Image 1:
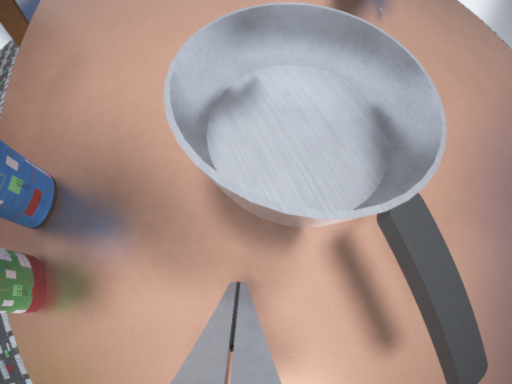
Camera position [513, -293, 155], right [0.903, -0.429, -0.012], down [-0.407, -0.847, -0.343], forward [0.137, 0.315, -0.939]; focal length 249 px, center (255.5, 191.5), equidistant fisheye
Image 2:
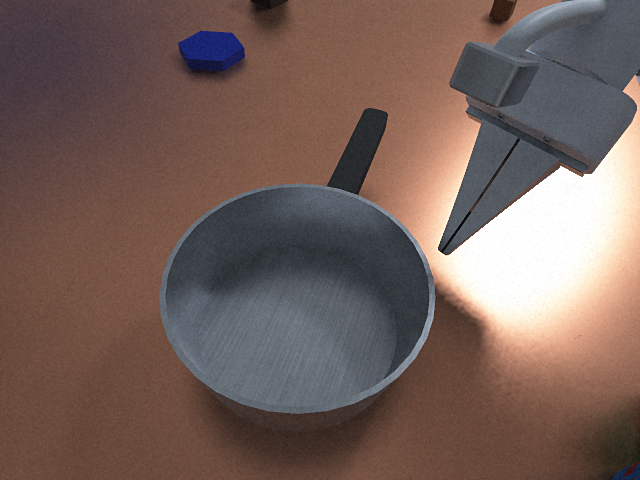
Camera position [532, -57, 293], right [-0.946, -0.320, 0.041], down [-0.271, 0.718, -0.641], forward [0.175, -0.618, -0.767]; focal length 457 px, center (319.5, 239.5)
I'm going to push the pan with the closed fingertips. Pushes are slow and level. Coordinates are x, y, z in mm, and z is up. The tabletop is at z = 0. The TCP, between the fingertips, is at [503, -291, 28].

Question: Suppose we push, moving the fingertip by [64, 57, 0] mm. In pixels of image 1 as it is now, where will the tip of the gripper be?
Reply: [298, 146]

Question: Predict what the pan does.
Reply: It slides along with almost no turn.
